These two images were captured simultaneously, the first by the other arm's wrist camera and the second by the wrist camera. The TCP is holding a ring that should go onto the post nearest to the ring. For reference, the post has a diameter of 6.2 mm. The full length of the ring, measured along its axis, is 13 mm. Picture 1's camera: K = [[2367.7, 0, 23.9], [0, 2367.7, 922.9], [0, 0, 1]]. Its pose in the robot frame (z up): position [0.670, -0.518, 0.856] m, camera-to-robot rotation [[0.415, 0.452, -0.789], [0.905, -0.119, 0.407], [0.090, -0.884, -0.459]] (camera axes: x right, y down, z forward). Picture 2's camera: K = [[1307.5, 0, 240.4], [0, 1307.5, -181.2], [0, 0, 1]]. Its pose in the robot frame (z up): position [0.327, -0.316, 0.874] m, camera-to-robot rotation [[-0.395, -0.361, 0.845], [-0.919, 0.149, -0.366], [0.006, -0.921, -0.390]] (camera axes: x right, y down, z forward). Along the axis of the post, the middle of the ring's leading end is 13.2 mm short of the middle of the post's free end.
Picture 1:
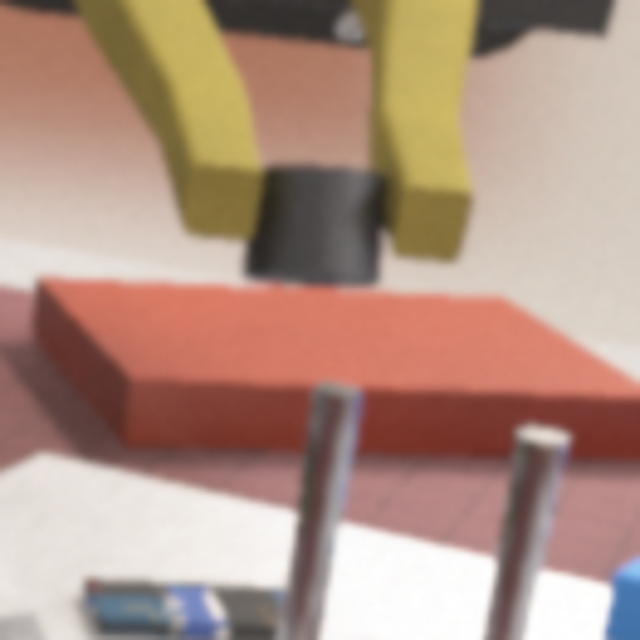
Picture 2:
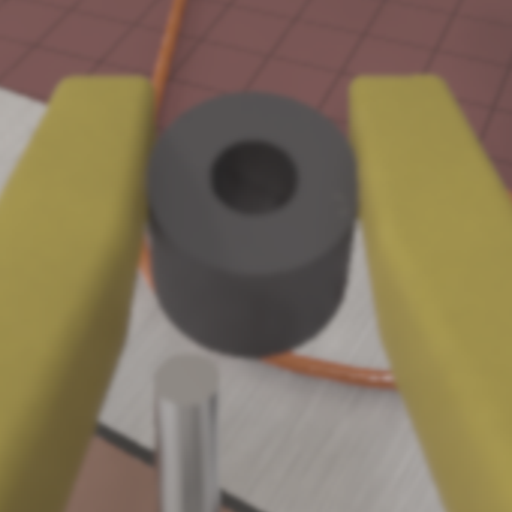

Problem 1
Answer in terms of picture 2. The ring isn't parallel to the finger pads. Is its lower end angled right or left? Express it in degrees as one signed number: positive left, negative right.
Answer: 2

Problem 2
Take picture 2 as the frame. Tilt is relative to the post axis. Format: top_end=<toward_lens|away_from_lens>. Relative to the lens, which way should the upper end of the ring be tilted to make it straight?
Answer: top_end=away_from_lens

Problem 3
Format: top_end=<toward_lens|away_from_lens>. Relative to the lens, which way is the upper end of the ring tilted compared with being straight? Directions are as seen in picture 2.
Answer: top_end=toward_lens
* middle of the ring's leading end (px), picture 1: (310, 282)
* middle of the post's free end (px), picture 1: (338, 388)
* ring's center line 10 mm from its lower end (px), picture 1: (316, 200)
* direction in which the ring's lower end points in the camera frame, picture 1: [-0.06, 0.98, 0.19]
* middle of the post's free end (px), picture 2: (186, 378)
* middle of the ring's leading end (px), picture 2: (249, 265)
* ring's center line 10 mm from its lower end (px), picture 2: (252, 199)
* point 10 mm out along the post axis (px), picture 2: (185, 294)
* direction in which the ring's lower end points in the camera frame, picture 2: [-0.02, 0.77, 0.64]
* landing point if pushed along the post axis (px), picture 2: (248, 379)
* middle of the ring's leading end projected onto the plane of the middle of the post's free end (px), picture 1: (295, 384)
